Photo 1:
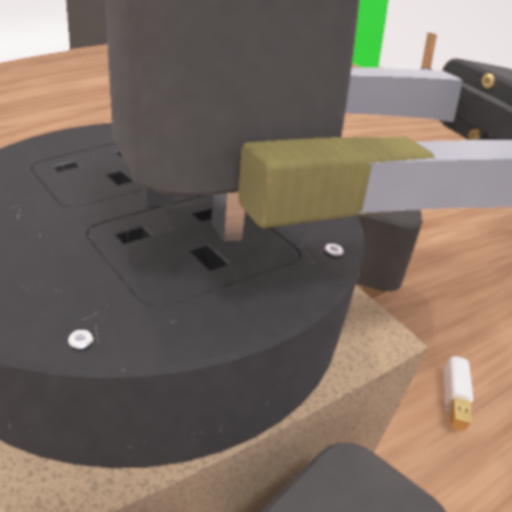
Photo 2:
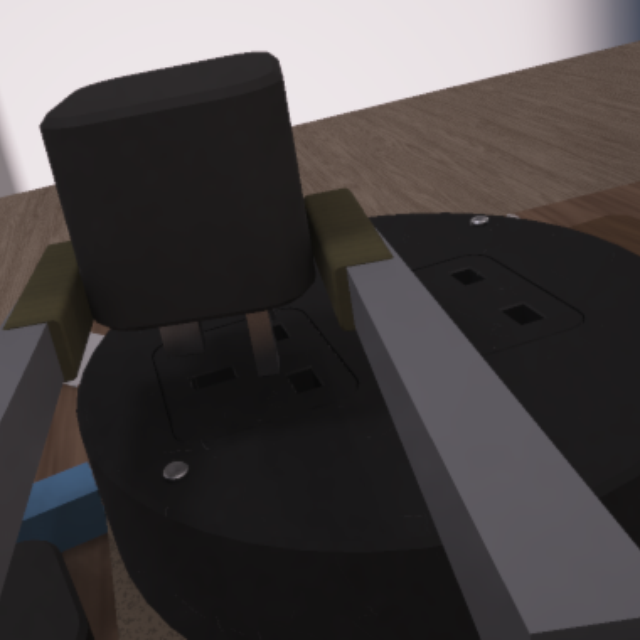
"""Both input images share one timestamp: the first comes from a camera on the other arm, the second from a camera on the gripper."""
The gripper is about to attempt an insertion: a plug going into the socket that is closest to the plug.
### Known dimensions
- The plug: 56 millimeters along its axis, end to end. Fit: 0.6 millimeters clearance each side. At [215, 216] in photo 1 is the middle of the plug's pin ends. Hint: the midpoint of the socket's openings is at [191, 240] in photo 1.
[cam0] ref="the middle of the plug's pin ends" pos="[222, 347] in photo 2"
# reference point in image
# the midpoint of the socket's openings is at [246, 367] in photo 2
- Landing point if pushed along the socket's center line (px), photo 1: [213, 246]
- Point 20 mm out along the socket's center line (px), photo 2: [227, 283]

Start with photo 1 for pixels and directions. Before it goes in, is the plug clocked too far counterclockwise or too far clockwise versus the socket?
clockwise

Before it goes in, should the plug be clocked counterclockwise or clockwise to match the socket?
counterclockwise

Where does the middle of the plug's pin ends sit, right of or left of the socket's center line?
Right
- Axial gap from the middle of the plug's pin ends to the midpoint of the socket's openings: 8.1 mm
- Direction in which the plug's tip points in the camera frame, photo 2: [0.20, 0.92, 0.33]
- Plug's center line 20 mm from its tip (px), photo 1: [219, 135]
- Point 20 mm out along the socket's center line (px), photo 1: [194, 165]
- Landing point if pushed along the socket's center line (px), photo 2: [230, 380]

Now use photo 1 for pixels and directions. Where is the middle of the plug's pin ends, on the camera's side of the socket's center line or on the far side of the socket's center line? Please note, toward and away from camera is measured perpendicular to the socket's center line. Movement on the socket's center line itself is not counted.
Camera's side

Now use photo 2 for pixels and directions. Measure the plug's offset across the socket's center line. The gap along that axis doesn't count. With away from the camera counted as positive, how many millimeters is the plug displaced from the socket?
-3.8 mm

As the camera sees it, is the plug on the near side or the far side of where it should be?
the near side

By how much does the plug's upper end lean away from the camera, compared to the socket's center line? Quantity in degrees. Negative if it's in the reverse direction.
0
